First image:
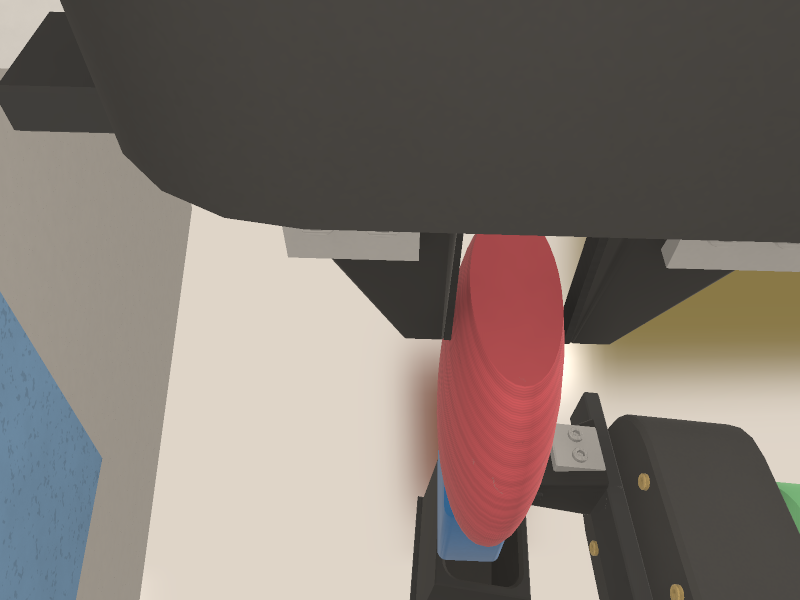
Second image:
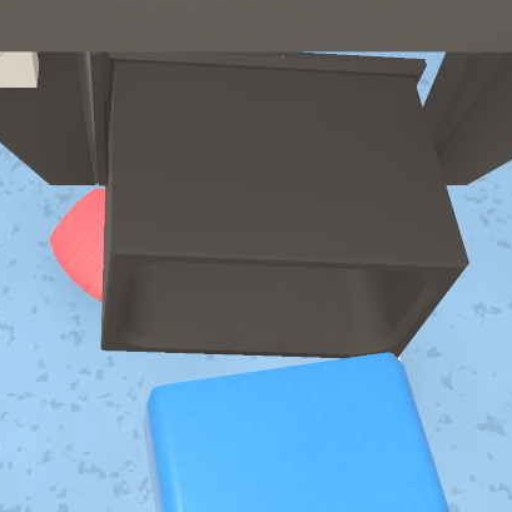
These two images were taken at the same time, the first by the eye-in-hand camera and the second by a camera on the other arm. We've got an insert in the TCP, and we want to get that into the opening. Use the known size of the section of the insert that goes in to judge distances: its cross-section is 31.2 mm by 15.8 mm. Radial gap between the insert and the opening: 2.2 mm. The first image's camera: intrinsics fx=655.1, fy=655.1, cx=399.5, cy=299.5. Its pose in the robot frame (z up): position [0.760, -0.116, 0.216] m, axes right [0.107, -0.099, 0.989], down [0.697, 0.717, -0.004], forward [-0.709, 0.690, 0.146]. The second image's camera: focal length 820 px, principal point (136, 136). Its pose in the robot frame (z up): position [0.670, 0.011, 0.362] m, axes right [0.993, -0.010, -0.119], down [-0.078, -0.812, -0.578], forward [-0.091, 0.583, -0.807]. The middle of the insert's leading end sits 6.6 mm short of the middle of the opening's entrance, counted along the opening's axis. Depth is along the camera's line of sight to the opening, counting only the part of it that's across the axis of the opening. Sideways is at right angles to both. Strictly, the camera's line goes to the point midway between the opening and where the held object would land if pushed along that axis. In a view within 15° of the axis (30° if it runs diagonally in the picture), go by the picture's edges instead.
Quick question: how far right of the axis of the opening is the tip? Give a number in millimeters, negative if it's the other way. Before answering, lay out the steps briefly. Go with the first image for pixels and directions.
Tip at (466, 503), opening at (482, 518)
Gap along the axis ≈ 6.6 mm
Pushed straight in, it lands at (460, 515)
Its miss has a component of 21.4 px left
Scale that way ≈ 3.68 px/mm
Offset = 21.4 / 3.68 = 5.8 mm
Answer: -5.8

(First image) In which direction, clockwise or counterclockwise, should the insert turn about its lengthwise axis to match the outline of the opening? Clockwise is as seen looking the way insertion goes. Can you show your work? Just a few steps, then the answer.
Across its tip, its midline runs from (438, 502) to (493, 504)
Matched to the opening, that would run from (438, 500) to (494, 506)
So it's rolled about 4° counterclockwise
Answer: clockwise

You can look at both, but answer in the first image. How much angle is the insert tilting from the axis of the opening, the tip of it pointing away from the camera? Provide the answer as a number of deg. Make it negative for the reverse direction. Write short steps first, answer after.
If it were straight, the insert would be seen about 33° from end-on
It's seen about 22° from end-on
Its rear end leans 33 - 22 = 11° toward the camera, so its tip points away from the camera
Answer: 11

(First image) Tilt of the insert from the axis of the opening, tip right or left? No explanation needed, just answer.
right
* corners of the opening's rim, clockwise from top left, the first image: (449, 458), (515, 469), (521, 587), (445, 575)
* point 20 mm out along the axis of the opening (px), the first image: (502, 481)
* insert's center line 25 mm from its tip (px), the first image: (475, 464)
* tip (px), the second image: (266, 384)
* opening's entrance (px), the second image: (270, 312)
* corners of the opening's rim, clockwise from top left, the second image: (132, 265), (439, 276), (385, 352), (121, 343)
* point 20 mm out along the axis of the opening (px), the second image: (289, 479)
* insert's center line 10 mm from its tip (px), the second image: (285, 468)
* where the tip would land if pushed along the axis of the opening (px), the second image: (261, 335)

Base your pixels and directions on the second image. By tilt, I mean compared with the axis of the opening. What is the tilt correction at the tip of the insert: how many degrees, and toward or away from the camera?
10° away from the camera

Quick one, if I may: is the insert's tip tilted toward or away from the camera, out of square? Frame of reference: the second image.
Toward

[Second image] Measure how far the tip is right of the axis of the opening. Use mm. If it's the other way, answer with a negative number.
-1.4

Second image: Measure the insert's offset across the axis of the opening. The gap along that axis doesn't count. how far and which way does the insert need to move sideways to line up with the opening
1.4 mm right
